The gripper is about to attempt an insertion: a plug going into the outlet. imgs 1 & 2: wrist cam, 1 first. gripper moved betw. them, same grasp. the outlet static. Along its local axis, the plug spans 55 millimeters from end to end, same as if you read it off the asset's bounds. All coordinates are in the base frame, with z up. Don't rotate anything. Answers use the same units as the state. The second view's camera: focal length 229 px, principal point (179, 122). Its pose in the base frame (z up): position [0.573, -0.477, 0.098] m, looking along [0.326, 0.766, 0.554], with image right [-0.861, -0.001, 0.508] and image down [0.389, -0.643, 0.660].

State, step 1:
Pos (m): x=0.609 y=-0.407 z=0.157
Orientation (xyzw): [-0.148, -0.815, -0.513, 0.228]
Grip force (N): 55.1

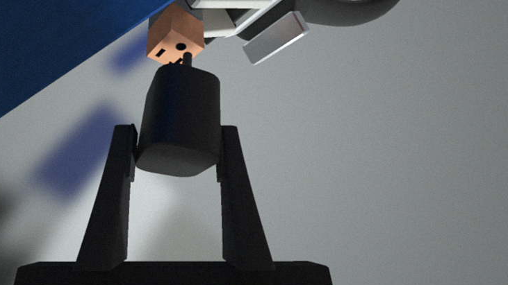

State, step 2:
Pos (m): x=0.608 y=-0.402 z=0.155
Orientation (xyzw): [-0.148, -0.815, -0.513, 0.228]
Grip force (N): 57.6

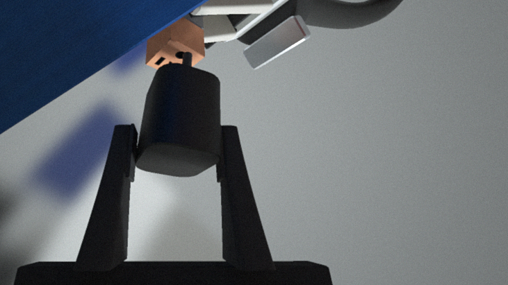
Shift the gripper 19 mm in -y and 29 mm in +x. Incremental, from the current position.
x=0.029 y=-0.019 z=0.000
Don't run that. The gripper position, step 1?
x=0.609 y=-0.407 z=0.157
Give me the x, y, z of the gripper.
x=0.608 y=-0.402 z=0.155
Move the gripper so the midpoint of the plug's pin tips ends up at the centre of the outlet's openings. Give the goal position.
x=0.614 y=-0.394 z=0.155
